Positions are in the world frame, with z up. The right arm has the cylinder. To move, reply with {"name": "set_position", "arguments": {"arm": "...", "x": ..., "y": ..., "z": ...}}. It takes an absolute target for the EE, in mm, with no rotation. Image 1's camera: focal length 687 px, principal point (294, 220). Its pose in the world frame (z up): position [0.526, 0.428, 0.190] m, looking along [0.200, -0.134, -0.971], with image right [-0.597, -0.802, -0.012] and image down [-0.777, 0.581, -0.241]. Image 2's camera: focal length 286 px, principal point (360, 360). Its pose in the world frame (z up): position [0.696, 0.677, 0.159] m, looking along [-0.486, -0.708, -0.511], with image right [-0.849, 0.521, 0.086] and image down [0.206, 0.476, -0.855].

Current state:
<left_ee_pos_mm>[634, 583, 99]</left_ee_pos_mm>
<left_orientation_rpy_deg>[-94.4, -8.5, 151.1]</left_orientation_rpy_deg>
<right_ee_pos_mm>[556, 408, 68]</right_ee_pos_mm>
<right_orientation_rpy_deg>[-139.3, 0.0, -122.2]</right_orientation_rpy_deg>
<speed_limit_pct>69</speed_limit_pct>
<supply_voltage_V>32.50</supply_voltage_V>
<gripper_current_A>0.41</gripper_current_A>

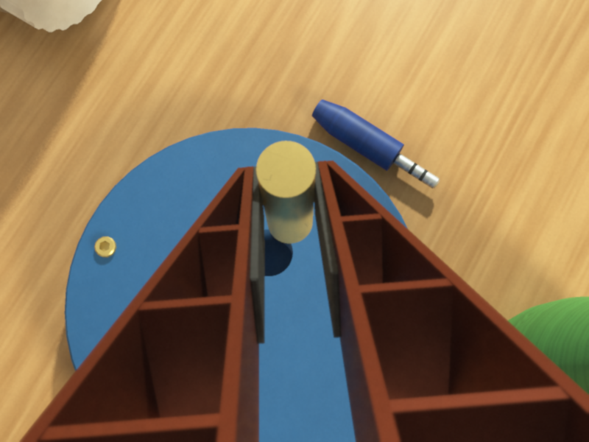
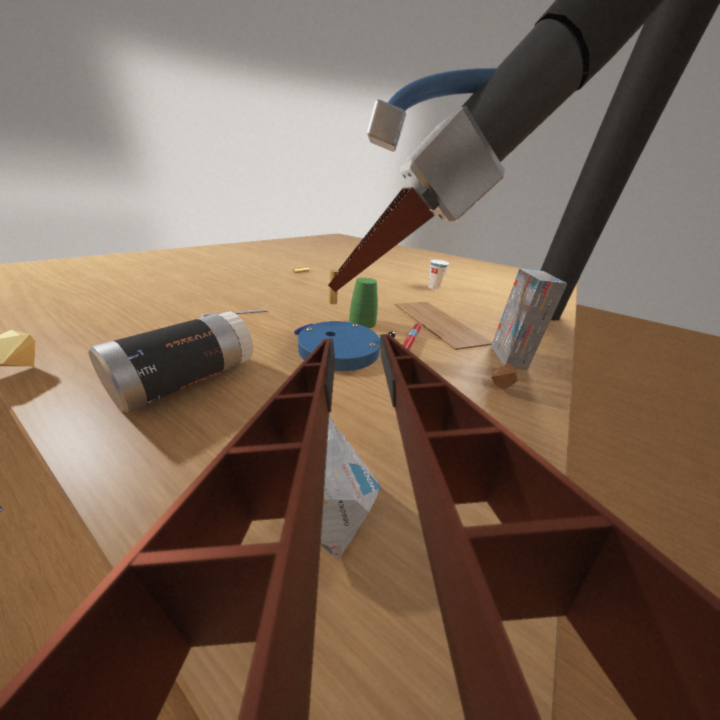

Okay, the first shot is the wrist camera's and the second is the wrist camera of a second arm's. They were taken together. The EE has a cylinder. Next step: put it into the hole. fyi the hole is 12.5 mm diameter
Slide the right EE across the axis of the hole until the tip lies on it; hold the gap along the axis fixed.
{"name": "set_position", "arguments": {"arm": "right", "x": 560, "y": 413, "z": 68}}

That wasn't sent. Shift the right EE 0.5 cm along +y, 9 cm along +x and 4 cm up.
{"name": "set_position", "arguments": {"arm": "right", "x": 646, "y": 413, "z": 108}}
